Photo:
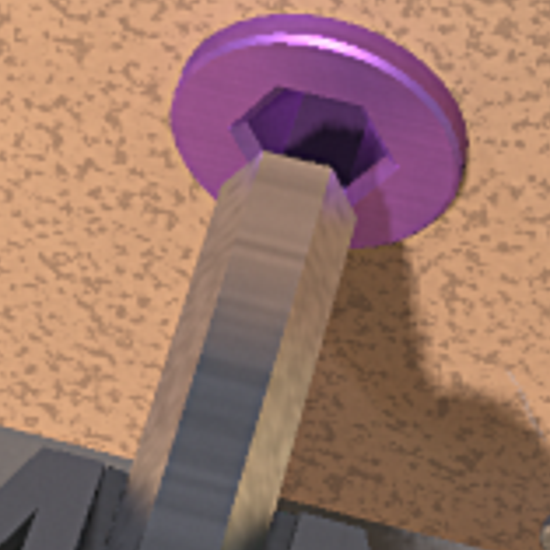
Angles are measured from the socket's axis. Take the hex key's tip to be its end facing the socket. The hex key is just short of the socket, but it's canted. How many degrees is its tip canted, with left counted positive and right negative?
+2°
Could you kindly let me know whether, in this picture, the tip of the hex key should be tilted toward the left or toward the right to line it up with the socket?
The tip should be tilted toward the right.
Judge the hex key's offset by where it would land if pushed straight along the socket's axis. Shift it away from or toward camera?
Away
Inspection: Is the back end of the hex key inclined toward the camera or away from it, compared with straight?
The back end is inclined 3° toward the camera.
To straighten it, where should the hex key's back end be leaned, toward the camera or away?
It should be leaned away from the camera.
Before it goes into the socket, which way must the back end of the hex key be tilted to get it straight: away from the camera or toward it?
The back end must be tilted 3° away from the camera.
